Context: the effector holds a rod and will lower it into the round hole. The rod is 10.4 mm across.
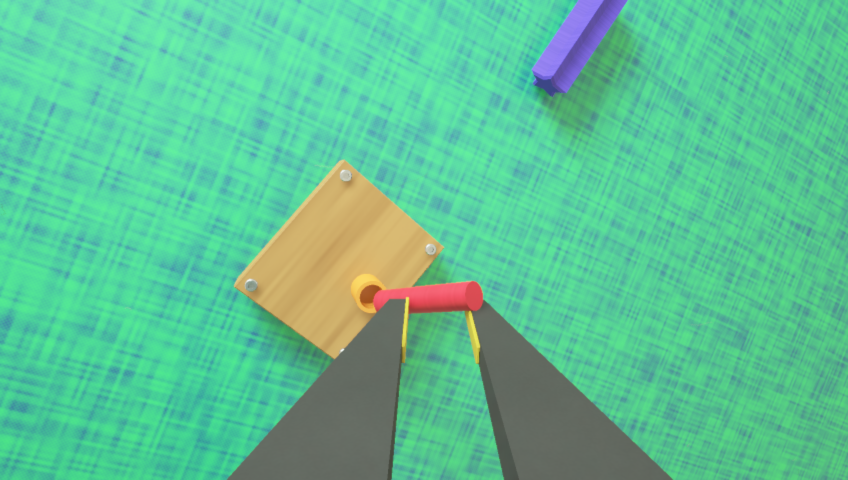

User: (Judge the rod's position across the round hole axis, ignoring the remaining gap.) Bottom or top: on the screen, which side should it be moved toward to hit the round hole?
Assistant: bottom

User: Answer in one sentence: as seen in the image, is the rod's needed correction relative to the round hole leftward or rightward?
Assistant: Its needed correction is leftward.

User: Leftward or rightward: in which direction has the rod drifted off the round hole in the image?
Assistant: Rightward

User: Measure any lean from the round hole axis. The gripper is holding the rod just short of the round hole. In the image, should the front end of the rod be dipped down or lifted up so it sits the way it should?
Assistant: up

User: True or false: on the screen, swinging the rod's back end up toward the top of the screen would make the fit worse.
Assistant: True

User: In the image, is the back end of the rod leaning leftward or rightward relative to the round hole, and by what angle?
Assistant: Rightward, 32°

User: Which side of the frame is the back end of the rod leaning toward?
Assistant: Right

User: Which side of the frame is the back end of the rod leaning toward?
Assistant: Right
